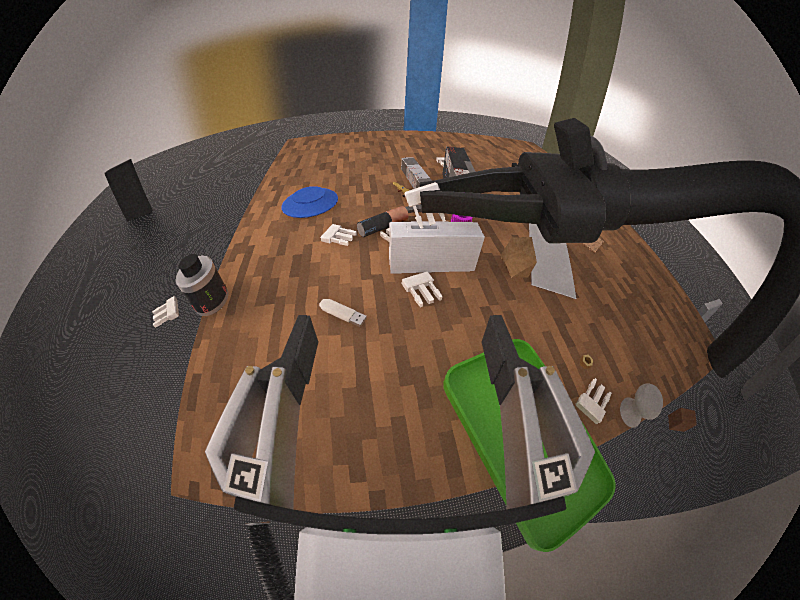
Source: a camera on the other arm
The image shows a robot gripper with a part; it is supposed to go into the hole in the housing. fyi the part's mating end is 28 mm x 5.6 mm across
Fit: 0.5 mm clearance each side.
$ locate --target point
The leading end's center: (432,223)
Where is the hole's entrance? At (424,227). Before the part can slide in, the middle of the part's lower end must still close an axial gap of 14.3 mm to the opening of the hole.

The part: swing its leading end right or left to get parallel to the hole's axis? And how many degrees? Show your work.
Leading end at (432,223)
30 mm back along its center line: (423,195)
If it were straight, that would be at (436,197)
The difference has a component of 13.3 px left
At about 1.09 px/mm, that's 13.3 / 1.09 = 12.2 mm
Its top leans asin(12.2 / 30) = 24° that way, so its leading end points right
Final answer: 24° left

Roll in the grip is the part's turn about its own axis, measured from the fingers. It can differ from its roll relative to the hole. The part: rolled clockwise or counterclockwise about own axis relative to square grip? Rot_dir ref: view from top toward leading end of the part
Counterclockwise

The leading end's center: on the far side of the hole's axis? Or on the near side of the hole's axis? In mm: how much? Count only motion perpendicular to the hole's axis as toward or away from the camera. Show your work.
Leading end at (432,223), hole at (424,227)
Gap along the axis ≈ 14.3 mm
Pushed straight in, it lands at (430,235)
Its miss has a component of 7.7 px to the near side
Scale that way ≈ 0.56 px/mm
Offset = 7.7 / 0.56 = 13.7 mm
Final answer: 13.7 mm to the near side

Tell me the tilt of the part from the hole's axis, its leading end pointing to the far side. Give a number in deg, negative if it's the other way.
-14
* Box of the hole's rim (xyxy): [410, 225, 439, 229]
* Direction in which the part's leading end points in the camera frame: [0.33, 0.80, 0.51]
